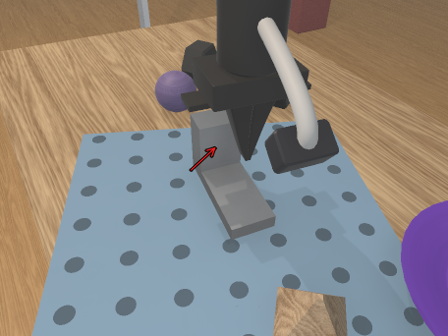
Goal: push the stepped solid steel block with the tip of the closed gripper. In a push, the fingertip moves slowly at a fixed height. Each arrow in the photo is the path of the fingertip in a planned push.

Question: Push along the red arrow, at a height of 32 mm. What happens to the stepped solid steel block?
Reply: It slides, and turns clockwise by about 30° (seen from above).
